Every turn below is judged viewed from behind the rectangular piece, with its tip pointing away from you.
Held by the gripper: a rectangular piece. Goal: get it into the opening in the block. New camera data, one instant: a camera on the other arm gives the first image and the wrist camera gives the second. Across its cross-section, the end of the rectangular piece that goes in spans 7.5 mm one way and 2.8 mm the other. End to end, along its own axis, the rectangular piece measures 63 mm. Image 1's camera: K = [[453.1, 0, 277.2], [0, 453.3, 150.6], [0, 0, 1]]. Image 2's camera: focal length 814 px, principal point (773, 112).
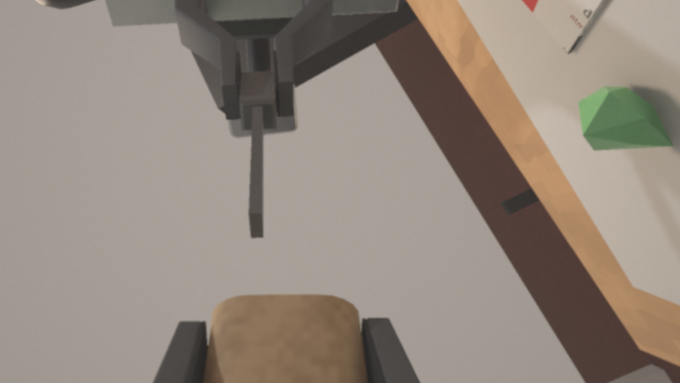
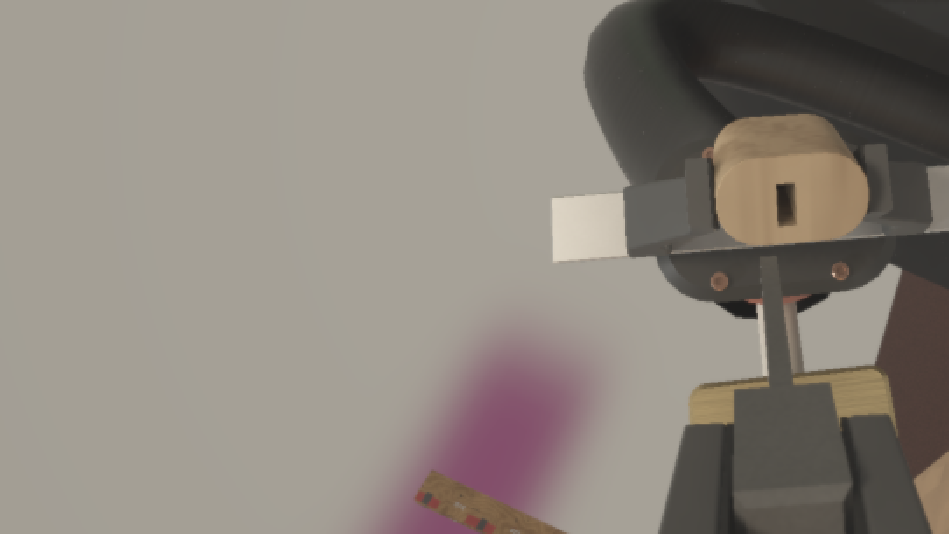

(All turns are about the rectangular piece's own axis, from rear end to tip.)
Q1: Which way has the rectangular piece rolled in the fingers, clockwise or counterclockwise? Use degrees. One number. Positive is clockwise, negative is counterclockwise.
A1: 0
